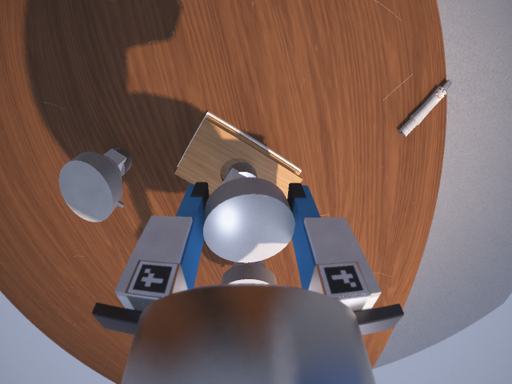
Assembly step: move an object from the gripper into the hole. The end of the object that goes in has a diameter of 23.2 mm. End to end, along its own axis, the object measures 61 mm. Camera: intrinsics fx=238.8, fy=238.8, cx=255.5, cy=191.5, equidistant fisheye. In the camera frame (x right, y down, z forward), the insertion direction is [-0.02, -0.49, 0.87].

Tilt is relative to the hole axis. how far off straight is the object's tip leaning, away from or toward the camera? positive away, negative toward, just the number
-3°

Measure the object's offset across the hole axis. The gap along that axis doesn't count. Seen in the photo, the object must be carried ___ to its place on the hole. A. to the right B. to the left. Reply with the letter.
B

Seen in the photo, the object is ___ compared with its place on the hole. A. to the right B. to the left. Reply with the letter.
A

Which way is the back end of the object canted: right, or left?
It's canted right.

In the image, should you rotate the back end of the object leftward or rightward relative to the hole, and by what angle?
Leftward, 6°
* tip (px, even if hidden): (240, 175)
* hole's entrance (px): (236, 173)
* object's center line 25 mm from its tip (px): (243, 194)
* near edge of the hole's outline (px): (238, 158)
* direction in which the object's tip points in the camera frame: [-0.13, -0.55, 0.83]
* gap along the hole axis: 3 mm
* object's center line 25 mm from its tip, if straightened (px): (239, 192)
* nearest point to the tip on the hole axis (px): (236, 175)
